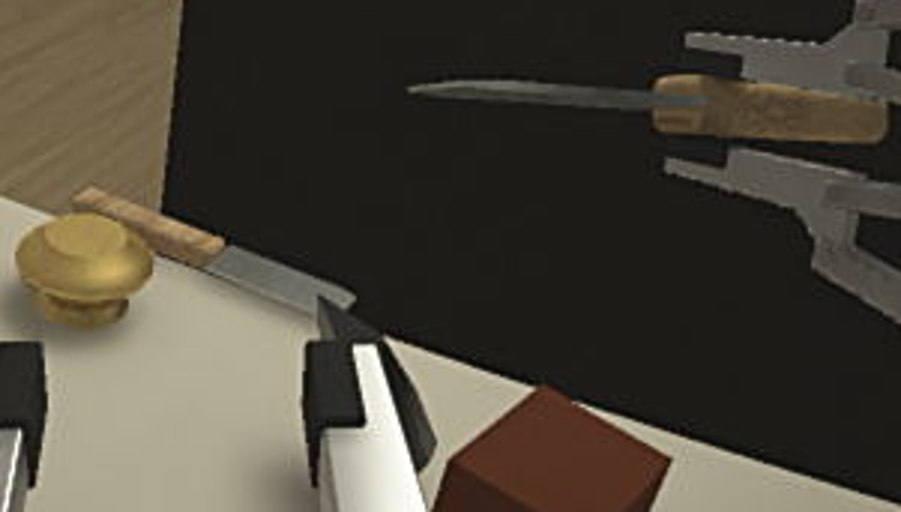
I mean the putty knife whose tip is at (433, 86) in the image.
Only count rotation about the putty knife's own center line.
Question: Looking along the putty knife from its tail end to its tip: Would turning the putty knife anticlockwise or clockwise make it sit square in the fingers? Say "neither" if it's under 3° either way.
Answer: anticlockwise
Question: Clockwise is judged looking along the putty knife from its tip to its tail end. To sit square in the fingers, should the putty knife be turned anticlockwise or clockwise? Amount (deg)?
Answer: 10.6° clockwise
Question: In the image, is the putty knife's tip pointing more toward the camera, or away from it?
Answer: toward
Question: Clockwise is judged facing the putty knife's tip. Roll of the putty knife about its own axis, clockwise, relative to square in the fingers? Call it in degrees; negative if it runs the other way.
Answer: -10.6
